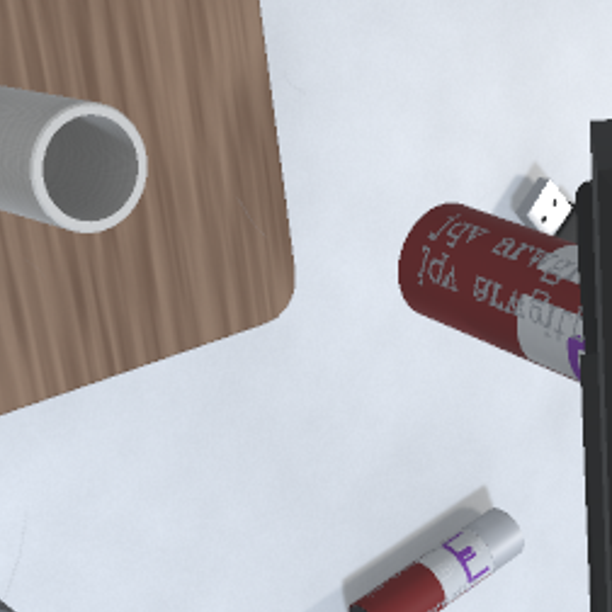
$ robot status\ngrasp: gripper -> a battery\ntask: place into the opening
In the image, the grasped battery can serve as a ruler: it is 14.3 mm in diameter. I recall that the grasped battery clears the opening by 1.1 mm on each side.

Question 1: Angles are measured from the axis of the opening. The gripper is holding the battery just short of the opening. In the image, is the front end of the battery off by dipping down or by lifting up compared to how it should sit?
up
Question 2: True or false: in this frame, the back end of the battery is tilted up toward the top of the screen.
False
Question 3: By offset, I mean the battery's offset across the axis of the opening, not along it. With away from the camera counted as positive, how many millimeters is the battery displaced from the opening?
3.5 mm
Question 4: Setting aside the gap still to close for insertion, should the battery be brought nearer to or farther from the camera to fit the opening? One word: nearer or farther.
nearer
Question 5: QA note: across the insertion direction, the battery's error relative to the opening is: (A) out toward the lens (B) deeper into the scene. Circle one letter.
B
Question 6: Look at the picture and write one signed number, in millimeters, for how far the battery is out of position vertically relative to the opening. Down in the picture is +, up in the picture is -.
+1.1 mm
